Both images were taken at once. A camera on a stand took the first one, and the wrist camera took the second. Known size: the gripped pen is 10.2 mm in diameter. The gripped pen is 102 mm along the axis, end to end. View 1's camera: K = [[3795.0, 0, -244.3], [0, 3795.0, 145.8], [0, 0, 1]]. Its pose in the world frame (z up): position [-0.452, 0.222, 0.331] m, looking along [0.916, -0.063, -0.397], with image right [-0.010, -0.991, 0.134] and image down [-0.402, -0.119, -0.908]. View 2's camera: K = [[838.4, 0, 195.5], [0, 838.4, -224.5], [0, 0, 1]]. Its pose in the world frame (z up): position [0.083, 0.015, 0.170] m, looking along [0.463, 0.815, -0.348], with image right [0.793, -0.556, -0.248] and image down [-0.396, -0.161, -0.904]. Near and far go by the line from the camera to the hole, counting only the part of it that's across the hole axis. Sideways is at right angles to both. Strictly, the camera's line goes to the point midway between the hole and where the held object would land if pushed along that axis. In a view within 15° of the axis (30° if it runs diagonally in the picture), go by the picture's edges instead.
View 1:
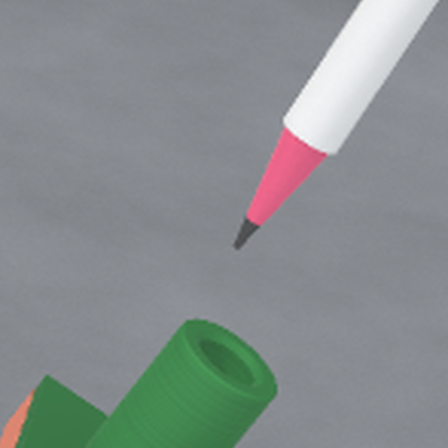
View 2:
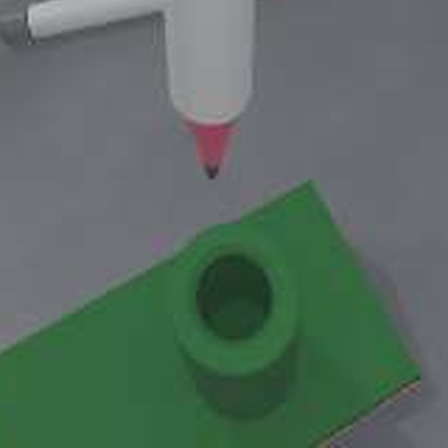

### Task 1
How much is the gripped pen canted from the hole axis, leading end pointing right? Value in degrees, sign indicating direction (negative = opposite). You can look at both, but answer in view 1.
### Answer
5

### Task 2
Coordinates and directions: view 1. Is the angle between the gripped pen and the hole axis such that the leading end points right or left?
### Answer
Right

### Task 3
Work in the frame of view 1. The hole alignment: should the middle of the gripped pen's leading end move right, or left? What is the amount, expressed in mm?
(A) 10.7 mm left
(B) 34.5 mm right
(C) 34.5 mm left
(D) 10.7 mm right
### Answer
D

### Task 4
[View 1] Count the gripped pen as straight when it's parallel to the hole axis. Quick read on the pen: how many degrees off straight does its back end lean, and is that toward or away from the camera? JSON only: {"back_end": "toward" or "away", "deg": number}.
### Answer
{"back_end": "away", "deg": 5}

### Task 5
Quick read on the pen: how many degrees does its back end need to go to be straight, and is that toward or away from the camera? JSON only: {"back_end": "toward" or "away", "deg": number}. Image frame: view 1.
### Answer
{"back_end": "toward", "deg": 5}

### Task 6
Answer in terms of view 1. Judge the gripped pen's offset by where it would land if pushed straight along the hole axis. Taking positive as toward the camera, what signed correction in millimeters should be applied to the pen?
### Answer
+0.9 mm

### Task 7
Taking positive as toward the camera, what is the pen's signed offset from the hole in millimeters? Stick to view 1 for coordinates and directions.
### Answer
-0.9 mm
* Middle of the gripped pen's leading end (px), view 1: [235, 247]
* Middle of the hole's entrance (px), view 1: [230, 358]
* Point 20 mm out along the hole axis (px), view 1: [300, 271]
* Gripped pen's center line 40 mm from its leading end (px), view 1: [366, 51]
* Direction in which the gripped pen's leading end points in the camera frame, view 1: [-0.49, 0.81, 0.34]
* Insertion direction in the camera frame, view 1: [-0.52, 0.74, 0.42]
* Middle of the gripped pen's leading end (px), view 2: [212, 177]
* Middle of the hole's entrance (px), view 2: [233, 293]
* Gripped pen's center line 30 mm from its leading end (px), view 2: [209, 53]
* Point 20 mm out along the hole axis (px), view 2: [227, 248]
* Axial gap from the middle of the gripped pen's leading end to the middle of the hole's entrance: 15.8 mm
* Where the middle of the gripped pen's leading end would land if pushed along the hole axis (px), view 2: [218, 217]
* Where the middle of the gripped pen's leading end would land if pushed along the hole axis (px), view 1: [181, 316]

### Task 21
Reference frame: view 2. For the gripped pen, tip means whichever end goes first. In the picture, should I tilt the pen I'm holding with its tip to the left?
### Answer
No

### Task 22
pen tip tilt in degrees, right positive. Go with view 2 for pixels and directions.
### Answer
-4
